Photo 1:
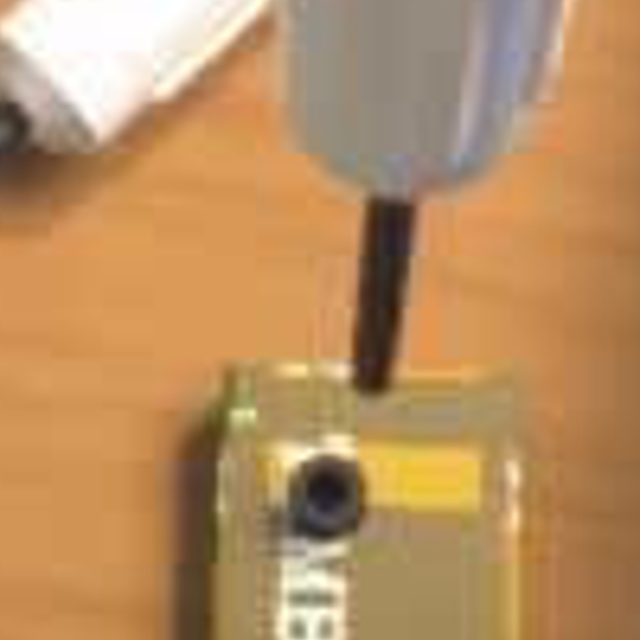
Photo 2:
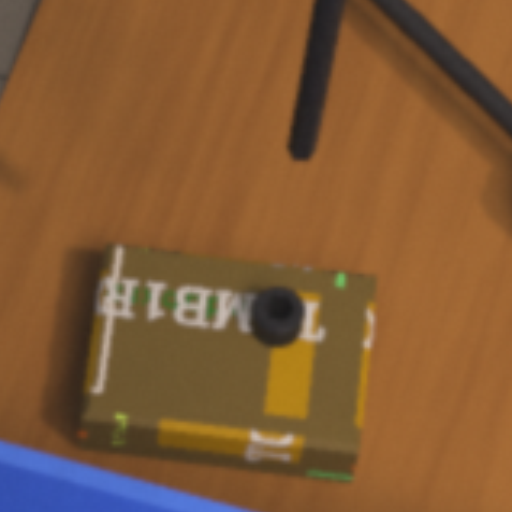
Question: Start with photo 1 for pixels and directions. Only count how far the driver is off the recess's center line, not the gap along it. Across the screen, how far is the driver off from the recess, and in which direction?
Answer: 2 mm to the right

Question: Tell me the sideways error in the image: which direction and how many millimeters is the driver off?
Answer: Right, 2 mm

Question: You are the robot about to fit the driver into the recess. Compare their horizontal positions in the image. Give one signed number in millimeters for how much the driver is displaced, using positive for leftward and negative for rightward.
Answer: -2 mm

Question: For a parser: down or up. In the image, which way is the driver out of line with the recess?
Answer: down

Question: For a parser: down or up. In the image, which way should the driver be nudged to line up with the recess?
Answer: up

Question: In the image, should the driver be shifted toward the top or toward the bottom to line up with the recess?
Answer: Toward the top
